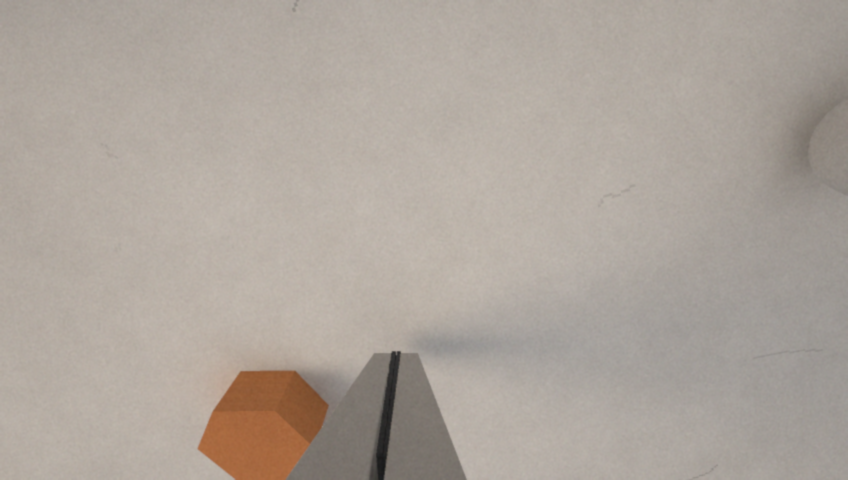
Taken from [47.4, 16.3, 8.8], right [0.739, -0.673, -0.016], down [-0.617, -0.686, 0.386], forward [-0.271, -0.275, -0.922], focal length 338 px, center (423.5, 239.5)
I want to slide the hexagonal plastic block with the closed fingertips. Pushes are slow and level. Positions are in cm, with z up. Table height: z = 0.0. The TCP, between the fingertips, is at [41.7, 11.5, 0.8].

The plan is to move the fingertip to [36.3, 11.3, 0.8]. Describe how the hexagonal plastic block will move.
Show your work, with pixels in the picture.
The push goes from [397, 363] to [289, 447].
In the picture, it goes mostly left.
The center of mass is at [267, 425].
The push's line passes below the center of mass.
Pushing left, below the center of mass, turns it clockwise.
Answer: It slides, and turns clockwise by about 50° (seen from above).

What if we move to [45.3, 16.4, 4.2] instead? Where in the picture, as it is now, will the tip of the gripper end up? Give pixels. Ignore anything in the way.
[315, 205]

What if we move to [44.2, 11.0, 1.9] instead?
[474, 354]

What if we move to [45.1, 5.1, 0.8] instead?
[607, 424]
